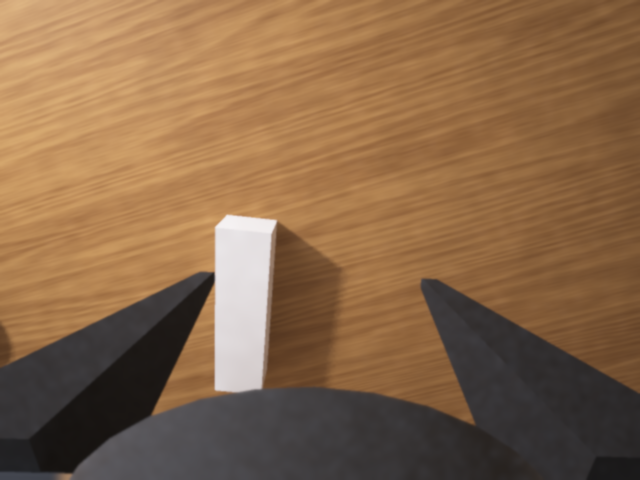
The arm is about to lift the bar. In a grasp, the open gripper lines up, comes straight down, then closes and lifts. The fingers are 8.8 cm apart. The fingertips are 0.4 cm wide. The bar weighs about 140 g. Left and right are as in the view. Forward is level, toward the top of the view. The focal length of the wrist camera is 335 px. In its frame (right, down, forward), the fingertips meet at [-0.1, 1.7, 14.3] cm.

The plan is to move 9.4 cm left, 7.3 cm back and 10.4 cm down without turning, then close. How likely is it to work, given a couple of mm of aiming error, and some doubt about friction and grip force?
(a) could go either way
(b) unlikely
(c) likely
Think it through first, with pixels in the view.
Open fingertips: [147, 300] and [257, 304]
Their height above the table: 0.9 cm
Way in: a finger hits the bar at [252, 315].
Answer: b

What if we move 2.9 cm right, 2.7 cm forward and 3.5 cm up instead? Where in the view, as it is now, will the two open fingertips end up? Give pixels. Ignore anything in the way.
[267, 245] and [557, 254]

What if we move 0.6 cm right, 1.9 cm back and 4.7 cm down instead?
[253, 269] and [405, 273]

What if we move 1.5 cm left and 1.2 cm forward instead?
[175, 249] and [387, 256]

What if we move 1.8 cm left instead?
[174, 275] and [379, 282]

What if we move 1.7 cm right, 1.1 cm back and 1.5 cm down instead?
[263, 283] and [446, 289]

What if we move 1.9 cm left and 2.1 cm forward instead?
[164, 229] and [380, 235]

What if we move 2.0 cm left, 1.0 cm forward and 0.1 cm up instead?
[165, 255] and [376, 262]
